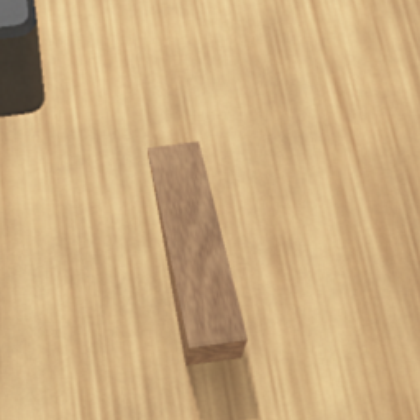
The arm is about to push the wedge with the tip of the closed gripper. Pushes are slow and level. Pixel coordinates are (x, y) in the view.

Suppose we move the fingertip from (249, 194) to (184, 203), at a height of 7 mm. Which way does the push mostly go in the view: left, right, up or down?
left

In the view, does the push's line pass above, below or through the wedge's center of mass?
Above it

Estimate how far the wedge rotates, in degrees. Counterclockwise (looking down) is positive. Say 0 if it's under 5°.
18
